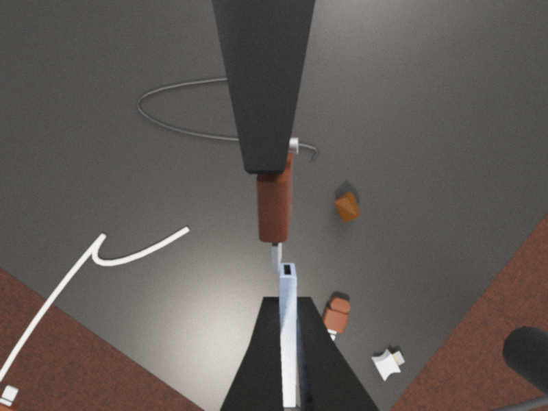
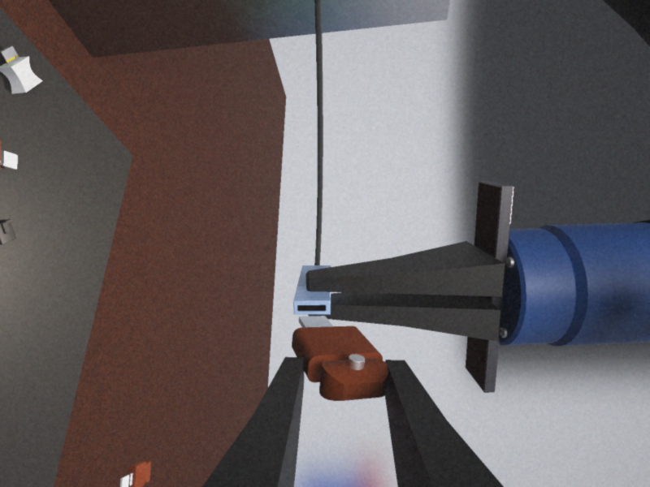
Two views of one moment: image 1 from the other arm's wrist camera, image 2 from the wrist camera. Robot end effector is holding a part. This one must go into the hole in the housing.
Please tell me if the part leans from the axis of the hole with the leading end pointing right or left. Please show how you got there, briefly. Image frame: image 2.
Leading end at (311, 318)
50 mm back along its center line: (354, 379)
If it were straight, that would be at (303, 381)
The difference has a component of 50.6 px right
At about 3.07 px/mm, that's 50.6 / 3.07 = 16.5 mm
Its back end leans asin(16.5 / 50) = 19° that way, so its leading end points left
=> Left

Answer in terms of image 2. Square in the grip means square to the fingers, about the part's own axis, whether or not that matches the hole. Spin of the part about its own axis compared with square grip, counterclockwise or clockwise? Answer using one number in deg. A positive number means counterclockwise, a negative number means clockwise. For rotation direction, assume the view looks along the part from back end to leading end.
-5

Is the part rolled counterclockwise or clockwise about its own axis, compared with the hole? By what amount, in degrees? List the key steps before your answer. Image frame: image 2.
Across its leading end, its midline runs from (299, 318) to (324, 318)
Matched to the hole, that would run from (298, 320) to (324, 316)
So it's rolled about 7° clockwise
=> 7 degrees clockwise

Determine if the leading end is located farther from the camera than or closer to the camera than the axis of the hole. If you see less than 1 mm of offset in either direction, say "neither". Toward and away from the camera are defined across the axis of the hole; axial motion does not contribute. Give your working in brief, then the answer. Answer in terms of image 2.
Image 2: leading end at (311, 318), hole at (311, 308)
Image 1: leading end at (277, 264), hole at (287, 269)
Let g be the gap along the axis, d the offset away from image 2's camera, and s the offset to the right in image 2
s ≈ 0.6 mm
In image 2 it looks 4.5 mm out along the axis: 0.38 g + 0.92 d = 4.5
In image 1 it looks 1.9 mm out along the axis: 0.94 g + 0.03 d - 0.33 s = 1.9
Solving: g = 2.1 mm, d = 4.0 mm
=> Farther
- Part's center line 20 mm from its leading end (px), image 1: (276, 221)
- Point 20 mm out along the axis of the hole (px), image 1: (287, 220)
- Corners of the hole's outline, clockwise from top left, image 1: (283, 264), (290, 264), (291, 274), (284, 274)
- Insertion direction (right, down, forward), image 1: [0.00, 0.99, 0.16]
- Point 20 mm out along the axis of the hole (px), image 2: (309, 327)
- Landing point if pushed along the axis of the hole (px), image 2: (311, 316)
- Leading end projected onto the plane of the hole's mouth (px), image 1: (277, 269)

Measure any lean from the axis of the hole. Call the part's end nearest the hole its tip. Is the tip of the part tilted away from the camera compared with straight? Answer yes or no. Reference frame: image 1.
yes
